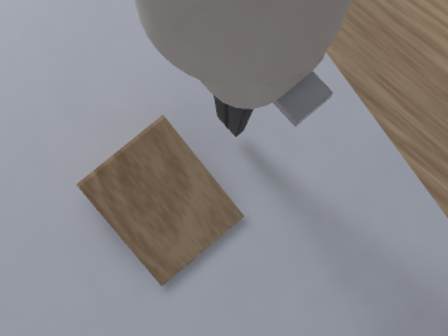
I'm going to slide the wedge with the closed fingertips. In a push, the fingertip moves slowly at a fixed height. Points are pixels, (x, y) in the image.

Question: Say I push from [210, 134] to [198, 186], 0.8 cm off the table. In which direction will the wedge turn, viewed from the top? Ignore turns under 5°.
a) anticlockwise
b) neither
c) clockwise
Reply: c
